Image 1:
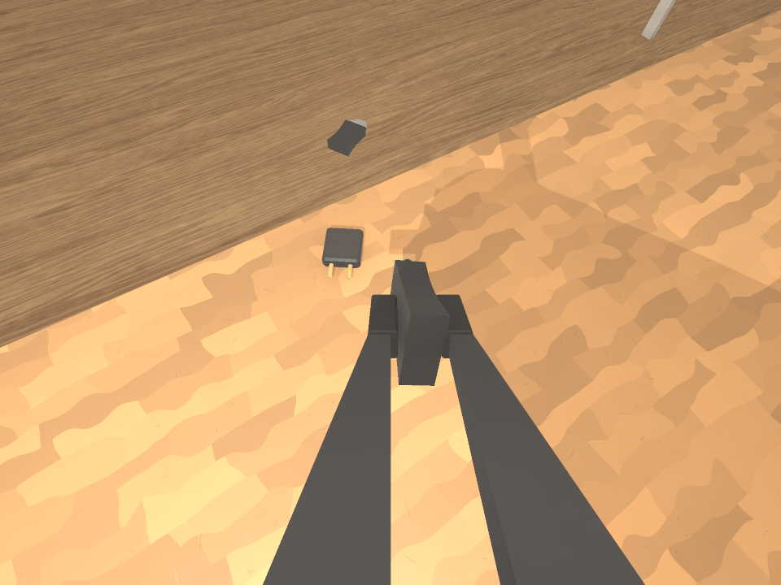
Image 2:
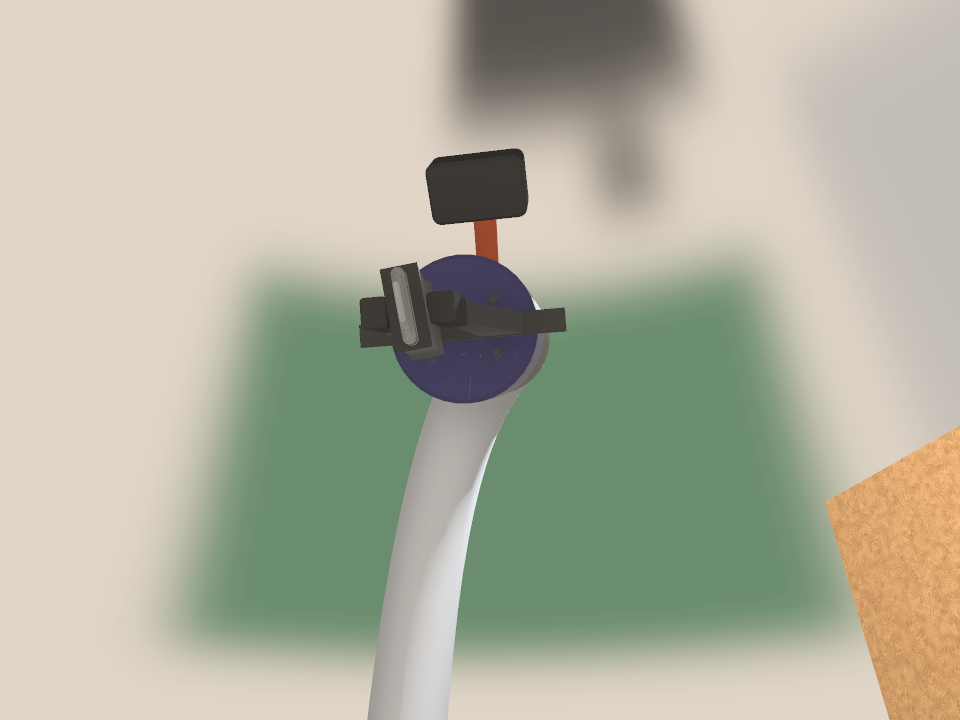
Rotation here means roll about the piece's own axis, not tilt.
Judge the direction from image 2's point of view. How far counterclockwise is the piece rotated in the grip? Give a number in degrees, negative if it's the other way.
7
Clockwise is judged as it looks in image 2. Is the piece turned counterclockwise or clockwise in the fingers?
Counterclockwise
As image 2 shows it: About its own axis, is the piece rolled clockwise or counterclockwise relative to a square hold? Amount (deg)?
Counterclockwise, 7°
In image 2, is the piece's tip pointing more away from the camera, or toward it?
Toward
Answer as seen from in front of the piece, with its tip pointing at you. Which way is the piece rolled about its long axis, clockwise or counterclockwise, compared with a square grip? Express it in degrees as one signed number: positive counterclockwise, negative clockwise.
7
